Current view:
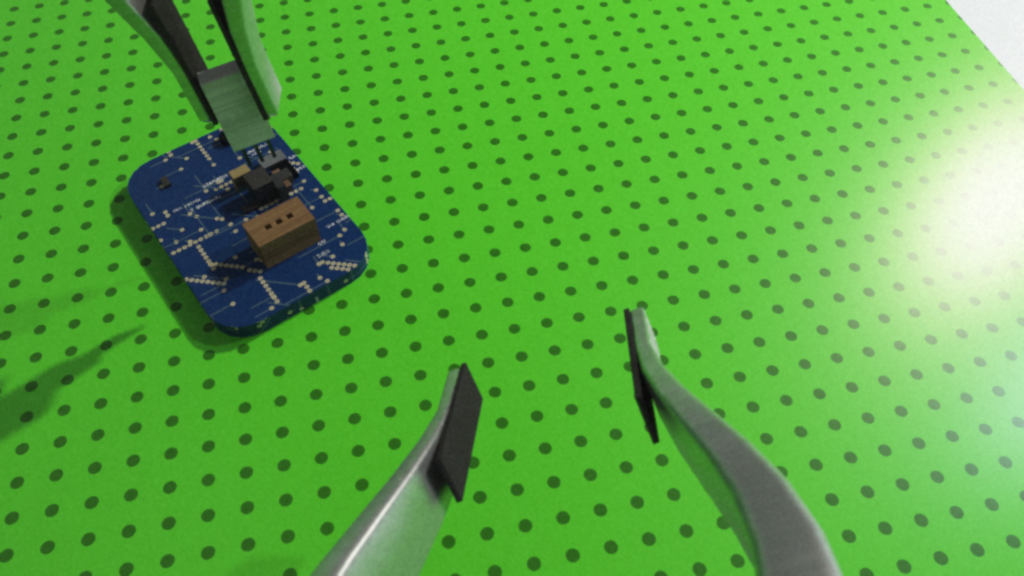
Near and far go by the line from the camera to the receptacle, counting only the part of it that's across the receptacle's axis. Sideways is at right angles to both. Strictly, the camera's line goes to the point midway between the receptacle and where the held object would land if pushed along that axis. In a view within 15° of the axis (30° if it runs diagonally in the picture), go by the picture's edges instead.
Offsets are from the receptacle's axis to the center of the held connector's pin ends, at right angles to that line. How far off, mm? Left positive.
-1 mm
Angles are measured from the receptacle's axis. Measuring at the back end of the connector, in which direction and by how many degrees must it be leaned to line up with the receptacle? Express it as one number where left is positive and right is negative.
-3.9°
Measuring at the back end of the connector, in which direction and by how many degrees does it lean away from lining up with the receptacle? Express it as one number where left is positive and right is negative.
+3.9°
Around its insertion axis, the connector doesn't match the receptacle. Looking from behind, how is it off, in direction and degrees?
Clockwise by 11.4°
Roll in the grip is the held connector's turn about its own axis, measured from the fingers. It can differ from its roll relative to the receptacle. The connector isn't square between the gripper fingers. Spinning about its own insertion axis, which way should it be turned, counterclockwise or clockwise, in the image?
clockwise
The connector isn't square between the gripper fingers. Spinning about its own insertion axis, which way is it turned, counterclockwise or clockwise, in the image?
counterclockwise
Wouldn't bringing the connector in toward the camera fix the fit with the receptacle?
Yes
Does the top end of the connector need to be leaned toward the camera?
No
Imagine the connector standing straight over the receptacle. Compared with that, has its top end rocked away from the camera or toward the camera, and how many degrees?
Toward the camera, 5.8 degrees.
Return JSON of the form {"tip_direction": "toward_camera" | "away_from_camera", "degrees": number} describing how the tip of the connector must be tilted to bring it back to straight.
{"tip_direction": "toward_camera", "degrees": 5.8}
